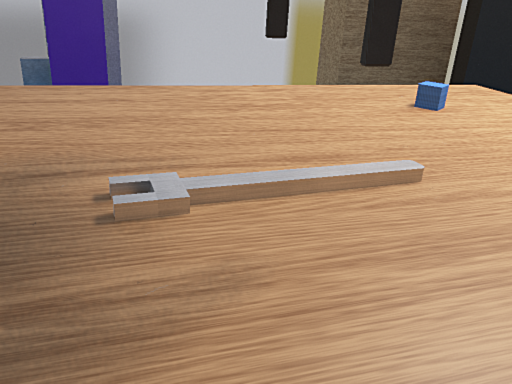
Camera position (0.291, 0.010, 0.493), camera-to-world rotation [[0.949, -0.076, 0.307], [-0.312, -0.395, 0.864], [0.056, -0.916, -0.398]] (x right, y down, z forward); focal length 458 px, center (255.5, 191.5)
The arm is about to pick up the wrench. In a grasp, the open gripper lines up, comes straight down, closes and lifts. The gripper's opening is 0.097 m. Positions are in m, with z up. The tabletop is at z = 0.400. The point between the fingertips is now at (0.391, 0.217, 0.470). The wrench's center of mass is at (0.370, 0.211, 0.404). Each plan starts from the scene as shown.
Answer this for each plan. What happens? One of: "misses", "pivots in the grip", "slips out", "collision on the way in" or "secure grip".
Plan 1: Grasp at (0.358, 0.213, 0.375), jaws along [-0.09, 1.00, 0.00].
collision on the way in
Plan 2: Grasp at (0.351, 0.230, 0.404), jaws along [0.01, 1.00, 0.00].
secure grip
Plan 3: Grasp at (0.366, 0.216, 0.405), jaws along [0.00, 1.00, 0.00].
secure grip
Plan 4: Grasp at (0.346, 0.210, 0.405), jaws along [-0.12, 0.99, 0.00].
secure grip
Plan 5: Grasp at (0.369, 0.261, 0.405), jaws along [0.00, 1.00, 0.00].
collision on the way in
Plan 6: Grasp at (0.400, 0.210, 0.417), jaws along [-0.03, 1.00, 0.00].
misses
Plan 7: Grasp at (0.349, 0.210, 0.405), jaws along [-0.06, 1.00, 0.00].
secure grip
